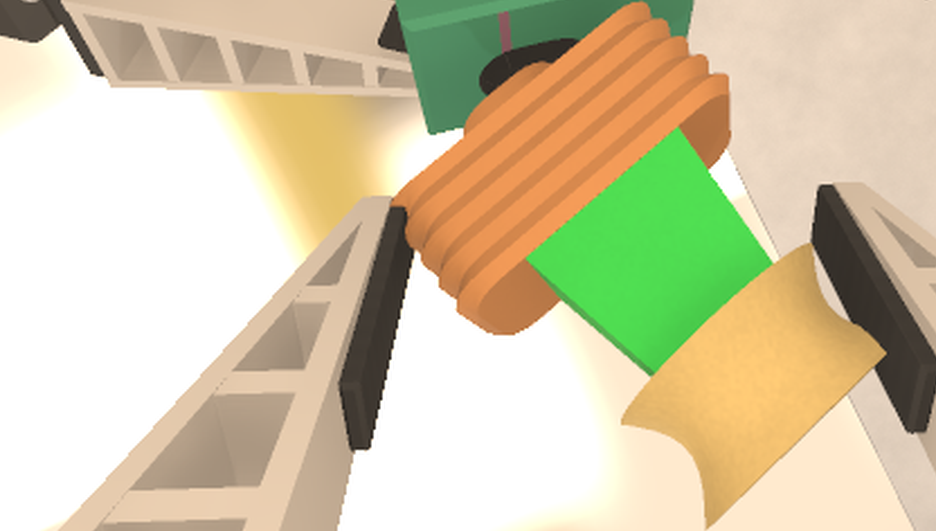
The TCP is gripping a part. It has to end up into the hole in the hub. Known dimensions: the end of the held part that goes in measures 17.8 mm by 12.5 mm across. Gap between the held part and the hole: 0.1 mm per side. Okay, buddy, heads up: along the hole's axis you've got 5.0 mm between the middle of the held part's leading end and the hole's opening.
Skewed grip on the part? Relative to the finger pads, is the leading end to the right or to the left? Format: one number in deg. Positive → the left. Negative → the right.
36
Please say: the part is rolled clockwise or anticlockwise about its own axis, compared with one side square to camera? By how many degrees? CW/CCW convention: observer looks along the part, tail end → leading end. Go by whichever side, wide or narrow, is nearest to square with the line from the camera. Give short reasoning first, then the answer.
Across its leading end, its midline runs from x=466, y=140 to x=553, y=68
Square to the camera, that would run from x=468, y=142 to x=552, y=66
So it's rolled about 6° clockwise
So: 6° clockwise
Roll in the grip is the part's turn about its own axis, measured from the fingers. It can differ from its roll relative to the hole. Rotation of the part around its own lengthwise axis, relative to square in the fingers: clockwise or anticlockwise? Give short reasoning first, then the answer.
Across its leading end, its midline runs from x=466, y=140 to x=553, y=68
Square in the fingers, that would run from x=463, y=134 to x=555, y=76
So it's rolled about 14° anticlockwise
So: Anticlockwise
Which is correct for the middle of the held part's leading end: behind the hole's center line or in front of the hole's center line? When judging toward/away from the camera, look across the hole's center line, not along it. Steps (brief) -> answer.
Leading end at x=510, y=104, hole at x=537, y=70
Gap along the axis ≈ 5.0 mm
Pushed straight in, it lands at x=502, y=78
Its miss has a component of 3.4 px toward the viewer
Scale that way ≈ 3.91 px/mm
Offset = 3.4 / 3.91 = 0.9 mm
So: In front
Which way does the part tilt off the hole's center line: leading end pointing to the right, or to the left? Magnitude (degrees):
22° left
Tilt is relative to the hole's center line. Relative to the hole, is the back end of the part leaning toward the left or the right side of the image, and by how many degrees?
Toward the right side, 22 degrees
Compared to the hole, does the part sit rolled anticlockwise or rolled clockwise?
Anticlockwise
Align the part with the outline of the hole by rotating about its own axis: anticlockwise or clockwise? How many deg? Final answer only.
14° clockwise
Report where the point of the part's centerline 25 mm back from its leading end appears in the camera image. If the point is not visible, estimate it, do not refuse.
x=621, y=225
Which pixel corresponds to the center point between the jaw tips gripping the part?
x=613, y=218
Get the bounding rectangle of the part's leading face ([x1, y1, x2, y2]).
[463, 62, 554, 145]
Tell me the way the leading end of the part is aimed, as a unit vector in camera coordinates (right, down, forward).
[-0.62, -0.63, 0.47]
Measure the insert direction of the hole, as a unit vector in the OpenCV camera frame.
[-0.28, -0.77, 0.58]
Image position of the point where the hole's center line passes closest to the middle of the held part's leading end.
x=545, y=96
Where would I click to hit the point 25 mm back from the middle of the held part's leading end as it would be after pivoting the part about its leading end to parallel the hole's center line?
x=557, y=256
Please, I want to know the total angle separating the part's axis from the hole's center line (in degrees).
22
